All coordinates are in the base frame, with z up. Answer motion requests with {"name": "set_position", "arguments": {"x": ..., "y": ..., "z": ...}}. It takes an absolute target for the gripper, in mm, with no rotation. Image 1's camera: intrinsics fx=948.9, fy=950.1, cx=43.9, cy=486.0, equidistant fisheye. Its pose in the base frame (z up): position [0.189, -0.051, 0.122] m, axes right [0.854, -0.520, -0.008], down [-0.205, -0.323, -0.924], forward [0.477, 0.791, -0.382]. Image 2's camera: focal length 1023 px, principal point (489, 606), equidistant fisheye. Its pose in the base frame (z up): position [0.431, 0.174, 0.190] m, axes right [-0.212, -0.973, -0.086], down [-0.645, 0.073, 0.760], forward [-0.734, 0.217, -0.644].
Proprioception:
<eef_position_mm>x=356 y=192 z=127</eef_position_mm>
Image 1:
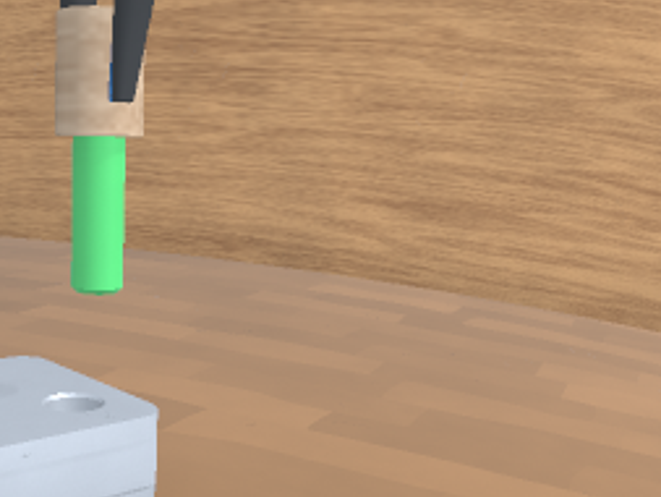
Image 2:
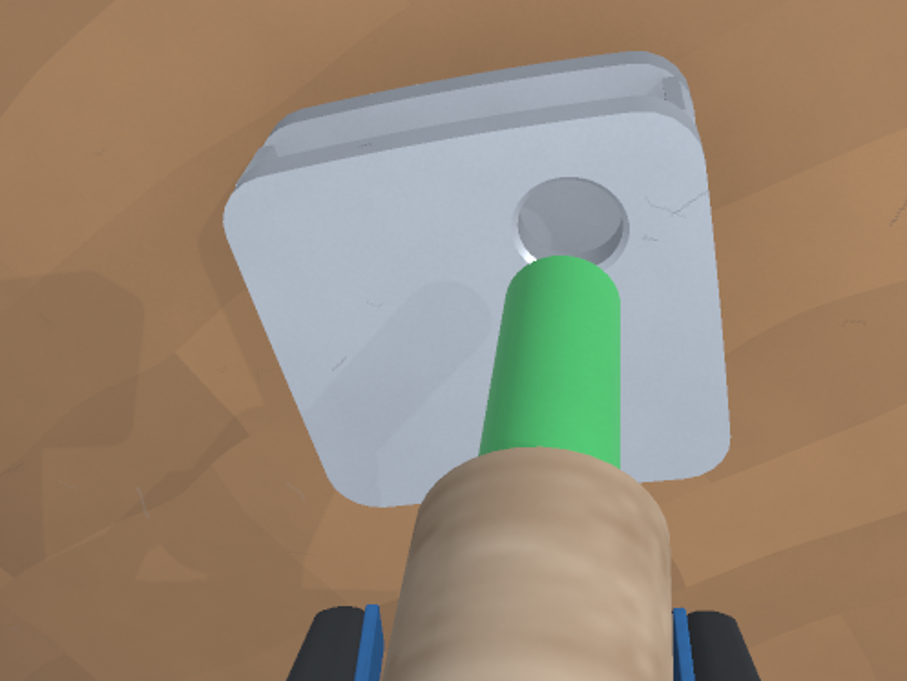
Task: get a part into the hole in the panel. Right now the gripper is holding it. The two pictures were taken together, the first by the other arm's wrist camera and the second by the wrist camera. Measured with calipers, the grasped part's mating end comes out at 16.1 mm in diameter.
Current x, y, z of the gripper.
x=356 y=192 z=127
